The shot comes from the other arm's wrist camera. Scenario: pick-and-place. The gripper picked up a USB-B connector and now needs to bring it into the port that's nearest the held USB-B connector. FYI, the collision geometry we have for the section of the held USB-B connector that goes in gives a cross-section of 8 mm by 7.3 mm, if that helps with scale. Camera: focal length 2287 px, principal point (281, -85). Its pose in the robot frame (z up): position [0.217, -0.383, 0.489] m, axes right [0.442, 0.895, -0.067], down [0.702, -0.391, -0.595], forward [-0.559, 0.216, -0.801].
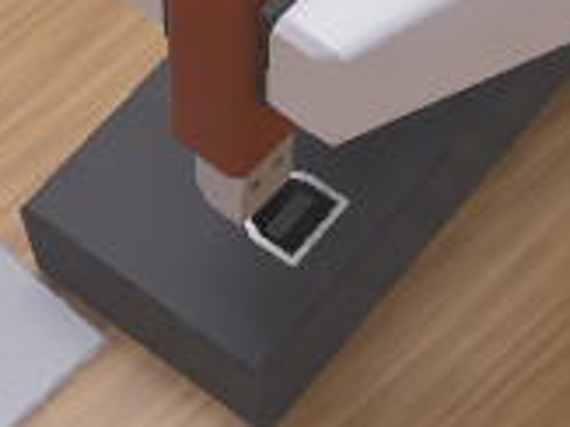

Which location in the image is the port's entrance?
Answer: (288, 211)

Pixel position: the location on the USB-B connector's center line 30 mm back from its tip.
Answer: (245, 13)

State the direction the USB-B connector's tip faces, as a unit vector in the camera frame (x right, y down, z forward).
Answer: [-0.03, 0.62, 0.78]

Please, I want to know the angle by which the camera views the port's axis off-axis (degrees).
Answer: 29°

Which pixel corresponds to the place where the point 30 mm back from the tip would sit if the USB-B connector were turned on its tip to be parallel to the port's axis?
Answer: (213, 21)

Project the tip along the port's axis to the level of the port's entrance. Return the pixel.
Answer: (253, 273)

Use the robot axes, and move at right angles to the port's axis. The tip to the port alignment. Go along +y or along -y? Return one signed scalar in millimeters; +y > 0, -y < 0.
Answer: 7

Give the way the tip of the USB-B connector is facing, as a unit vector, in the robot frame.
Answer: [-0.02, -0.10, -0.99]

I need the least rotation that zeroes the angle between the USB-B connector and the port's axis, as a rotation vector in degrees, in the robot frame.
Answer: [6, -1, 0]

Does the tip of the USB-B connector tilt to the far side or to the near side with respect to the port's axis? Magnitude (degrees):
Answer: near side, 1°

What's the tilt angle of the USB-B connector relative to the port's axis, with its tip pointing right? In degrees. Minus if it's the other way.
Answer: -6

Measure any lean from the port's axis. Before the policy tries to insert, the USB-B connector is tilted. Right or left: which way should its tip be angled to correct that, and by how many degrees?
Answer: Right, 6 degrees

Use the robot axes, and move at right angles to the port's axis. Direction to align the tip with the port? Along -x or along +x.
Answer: -x

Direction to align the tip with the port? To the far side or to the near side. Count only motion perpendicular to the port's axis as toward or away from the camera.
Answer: far side

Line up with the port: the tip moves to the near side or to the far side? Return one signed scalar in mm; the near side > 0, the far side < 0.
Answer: -7

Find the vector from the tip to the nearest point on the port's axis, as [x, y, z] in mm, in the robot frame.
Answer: [-5.2, 6.9, 0.0]
